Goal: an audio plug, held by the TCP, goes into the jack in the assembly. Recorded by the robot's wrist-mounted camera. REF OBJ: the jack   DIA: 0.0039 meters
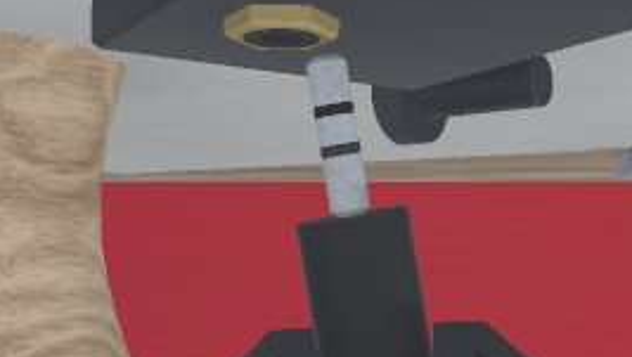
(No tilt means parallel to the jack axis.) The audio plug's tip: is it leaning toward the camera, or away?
toward

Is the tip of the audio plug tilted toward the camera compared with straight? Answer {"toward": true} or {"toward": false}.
{"toward": true}

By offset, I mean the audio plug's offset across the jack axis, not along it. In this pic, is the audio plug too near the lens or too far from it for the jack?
Too far

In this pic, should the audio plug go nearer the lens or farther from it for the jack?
Nearer

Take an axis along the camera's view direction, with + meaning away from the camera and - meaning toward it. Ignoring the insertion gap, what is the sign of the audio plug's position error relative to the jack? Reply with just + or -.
+

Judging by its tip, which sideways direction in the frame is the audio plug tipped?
Left

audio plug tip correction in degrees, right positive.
10.2

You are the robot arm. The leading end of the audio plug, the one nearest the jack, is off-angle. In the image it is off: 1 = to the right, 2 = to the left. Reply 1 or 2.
2

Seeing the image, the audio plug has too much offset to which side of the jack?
The right
